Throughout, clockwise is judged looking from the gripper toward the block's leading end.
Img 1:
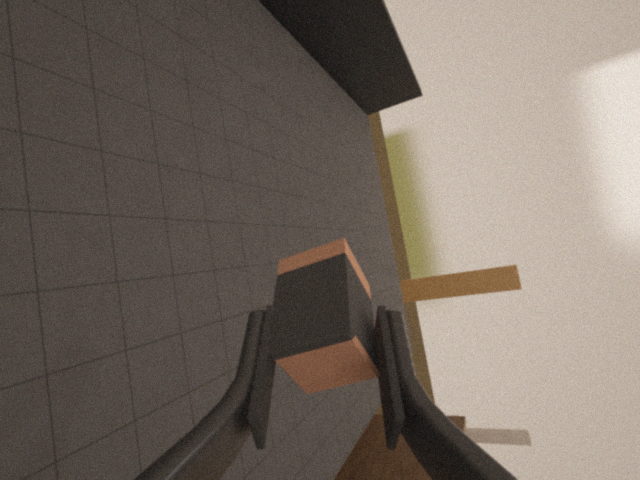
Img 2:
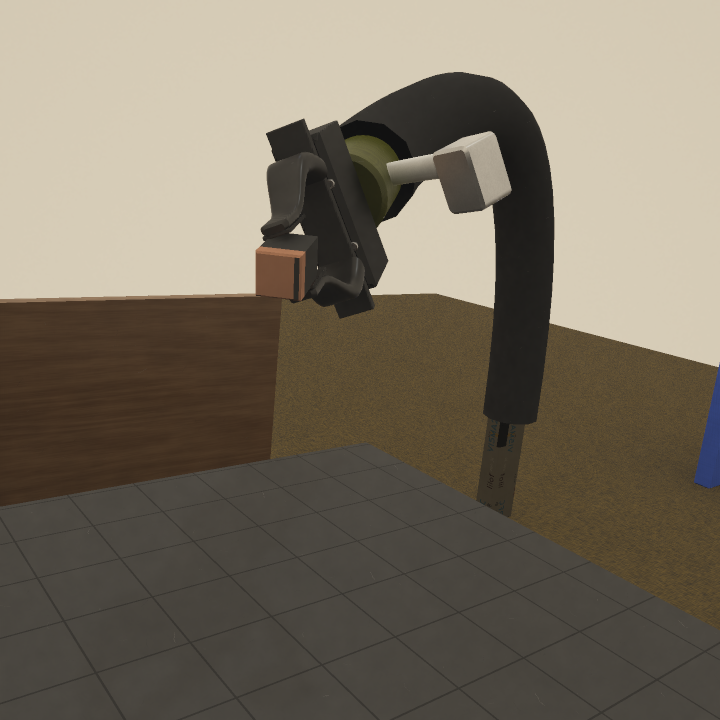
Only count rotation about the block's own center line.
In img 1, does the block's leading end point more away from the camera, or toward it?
away
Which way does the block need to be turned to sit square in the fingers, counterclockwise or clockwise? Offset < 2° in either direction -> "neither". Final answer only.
clockwise
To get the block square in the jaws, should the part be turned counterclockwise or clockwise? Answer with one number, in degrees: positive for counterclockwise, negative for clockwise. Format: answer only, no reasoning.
-24.2
